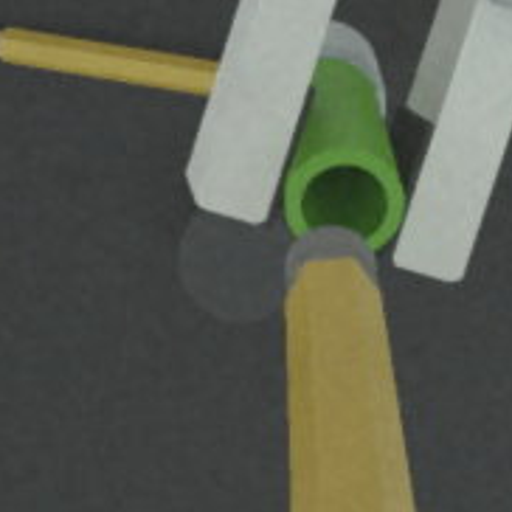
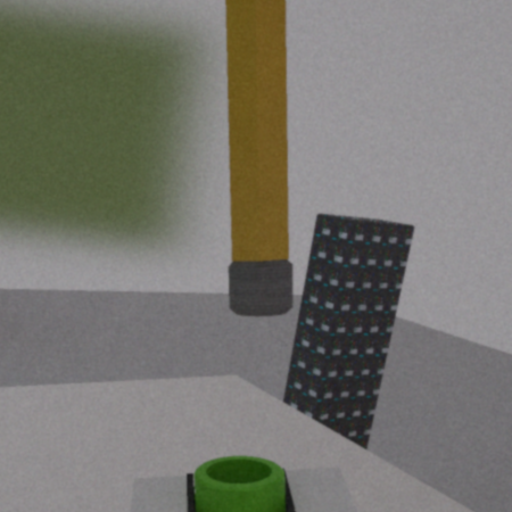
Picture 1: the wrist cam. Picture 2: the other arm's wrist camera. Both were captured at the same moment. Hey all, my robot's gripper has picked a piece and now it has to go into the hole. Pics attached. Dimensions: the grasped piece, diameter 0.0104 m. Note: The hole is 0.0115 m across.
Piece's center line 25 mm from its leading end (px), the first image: (339, 364)
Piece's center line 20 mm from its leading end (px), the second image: (258, 190)
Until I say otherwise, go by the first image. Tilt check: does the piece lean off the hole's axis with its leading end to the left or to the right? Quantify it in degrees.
Right, 1°
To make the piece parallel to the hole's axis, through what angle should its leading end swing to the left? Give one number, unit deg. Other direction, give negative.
+1
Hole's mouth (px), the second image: (238, 470)
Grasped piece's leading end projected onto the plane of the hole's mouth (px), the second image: (267, 475)
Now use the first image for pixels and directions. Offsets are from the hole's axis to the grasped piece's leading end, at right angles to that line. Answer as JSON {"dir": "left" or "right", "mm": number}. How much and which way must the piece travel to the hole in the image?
{"dir": "right", "mm": 3.0}
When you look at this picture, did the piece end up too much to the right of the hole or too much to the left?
left
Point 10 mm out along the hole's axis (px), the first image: (349, 234)
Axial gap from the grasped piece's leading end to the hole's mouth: 28.3 mm
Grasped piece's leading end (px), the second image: (261, 312)
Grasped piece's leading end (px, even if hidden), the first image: (329, 264)
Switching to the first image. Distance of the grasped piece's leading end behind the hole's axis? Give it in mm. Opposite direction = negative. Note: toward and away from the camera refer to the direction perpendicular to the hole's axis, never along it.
-4.4
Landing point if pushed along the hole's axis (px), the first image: (317, 177)
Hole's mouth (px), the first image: (344, 205)
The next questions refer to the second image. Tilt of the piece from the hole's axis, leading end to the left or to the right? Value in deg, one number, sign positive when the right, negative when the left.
-1
